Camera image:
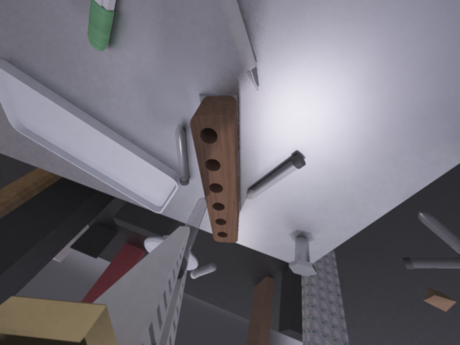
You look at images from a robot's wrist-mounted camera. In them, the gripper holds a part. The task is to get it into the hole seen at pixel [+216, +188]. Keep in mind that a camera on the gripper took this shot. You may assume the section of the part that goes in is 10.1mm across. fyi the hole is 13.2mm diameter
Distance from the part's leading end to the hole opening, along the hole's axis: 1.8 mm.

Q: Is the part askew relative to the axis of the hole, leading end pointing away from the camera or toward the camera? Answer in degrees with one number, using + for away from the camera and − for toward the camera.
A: 22

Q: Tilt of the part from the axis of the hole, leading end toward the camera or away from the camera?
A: away

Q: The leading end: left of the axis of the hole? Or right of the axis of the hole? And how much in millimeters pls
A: 8 mm left

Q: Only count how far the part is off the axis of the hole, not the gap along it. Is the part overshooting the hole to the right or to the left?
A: left

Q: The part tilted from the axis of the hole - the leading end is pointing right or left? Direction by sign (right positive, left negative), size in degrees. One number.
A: 4

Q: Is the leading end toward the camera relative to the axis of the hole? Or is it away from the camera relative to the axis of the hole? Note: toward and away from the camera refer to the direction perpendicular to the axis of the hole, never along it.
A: away

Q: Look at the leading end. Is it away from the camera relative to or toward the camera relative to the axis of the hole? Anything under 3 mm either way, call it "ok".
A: away
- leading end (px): [204, 198]
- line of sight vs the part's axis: 29°
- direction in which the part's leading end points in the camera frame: [0.07, -0.31, 0.95]
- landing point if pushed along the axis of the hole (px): [205, 197]
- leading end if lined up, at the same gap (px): [215, 189]
